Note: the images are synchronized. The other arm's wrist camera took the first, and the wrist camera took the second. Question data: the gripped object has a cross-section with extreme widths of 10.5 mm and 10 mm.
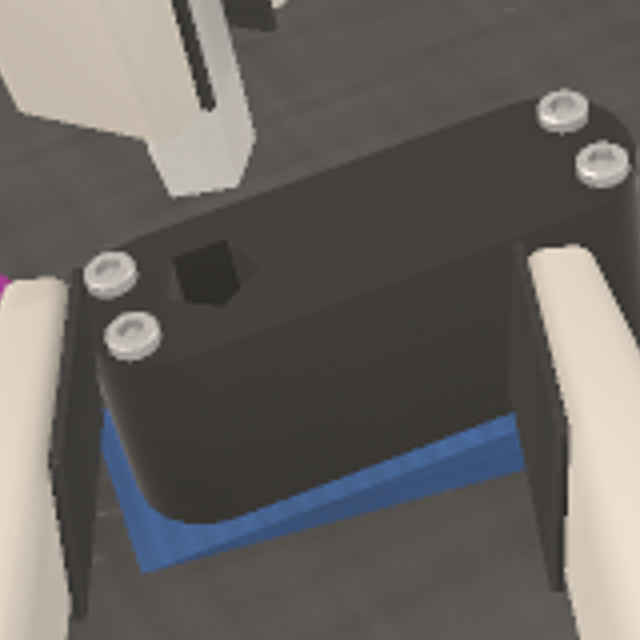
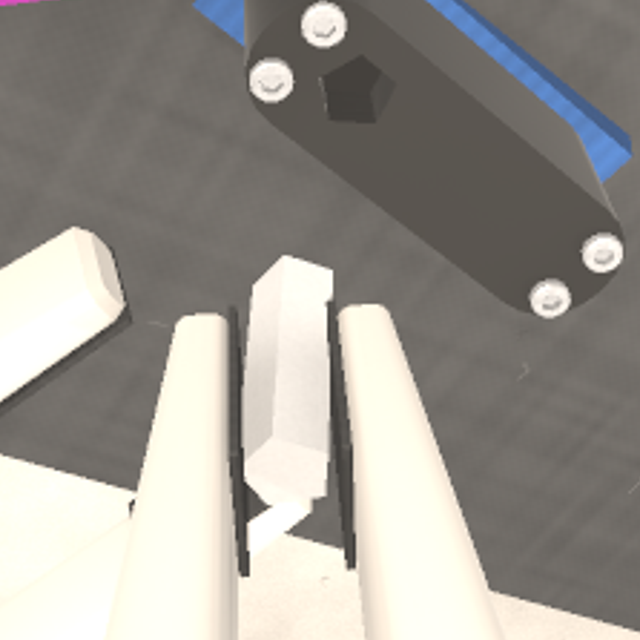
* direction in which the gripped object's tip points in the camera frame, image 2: [0.03, -0.59, 0.80]
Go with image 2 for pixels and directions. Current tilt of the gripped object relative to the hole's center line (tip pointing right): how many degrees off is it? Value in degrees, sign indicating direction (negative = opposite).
5
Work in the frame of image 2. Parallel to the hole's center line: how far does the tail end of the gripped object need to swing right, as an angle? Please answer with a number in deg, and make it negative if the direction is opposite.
5
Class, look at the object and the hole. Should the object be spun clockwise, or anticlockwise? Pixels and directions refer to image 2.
clockwise
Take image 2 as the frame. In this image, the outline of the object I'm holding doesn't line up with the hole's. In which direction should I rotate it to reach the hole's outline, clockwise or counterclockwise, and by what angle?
Clockwise, 21°.
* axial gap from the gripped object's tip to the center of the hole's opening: 30 mm
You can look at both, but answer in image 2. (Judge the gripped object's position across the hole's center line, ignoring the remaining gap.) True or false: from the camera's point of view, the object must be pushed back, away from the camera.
False
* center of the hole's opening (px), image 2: (356, 92)
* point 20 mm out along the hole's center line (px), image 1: (170, 142)
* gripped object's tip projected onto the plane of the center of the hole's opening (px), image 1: (261, 363)
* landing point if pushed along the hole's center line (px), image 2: (287, 174)
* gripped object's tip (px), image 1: (203, 158)
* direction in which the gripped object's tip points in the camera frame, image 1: [0.15, 0.66, 0.74]
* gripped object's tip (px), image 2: (296, 288)
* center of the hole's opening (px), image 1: (209, 273)
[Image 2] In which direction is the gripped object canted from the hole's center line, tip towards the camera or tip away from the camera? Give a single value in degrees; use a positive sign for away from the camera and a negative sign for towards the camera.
-3
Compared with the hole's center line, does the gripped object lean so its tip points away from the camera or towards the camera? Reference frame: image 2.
towards
